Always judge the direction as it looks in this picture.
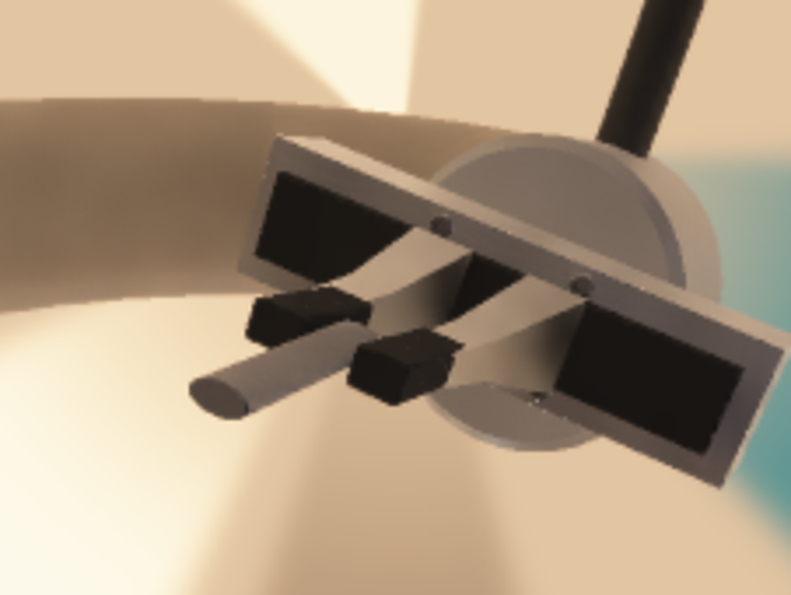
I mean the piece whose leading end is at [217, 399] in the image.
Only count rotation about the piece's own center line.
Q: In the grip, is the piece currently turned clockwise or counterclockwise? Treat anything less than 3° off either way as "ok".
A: ok
